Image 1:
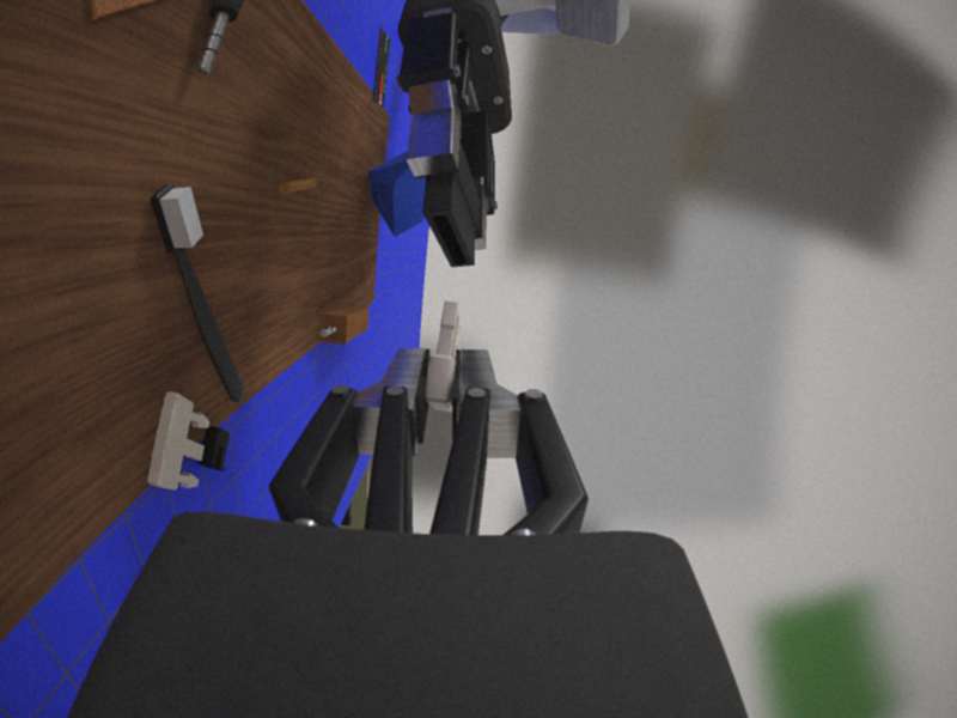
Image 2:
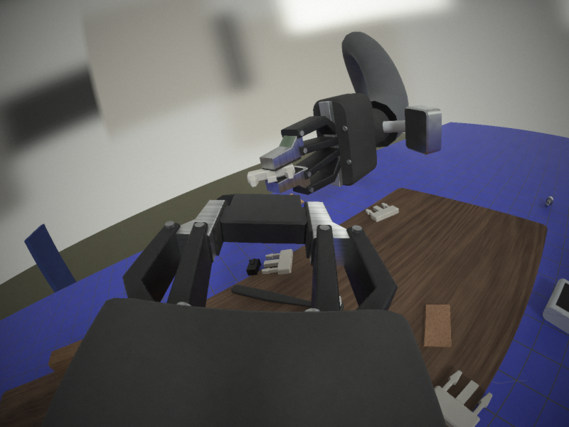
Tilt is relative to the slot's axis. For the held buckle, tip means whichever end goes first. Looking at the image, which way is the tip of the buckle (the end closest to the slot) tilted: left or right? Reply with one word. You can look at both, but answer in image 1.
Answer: right
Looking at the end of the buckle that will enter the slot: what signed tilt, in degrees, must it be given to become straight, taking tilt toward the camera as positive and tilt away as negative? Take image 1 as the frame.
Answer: -6.5°
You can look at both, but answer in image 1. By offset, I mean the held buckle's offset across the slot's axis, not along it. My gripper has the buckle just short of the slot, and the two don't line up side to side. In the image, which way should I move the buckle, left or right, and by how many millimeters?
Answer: Left, 1.9 mm
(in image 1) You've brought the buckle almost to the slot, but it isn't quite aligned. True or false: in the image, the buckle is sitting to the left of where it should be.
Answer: False
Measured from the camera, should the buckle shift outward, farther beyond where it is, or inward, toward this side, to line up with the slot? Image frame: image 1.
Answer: Outward
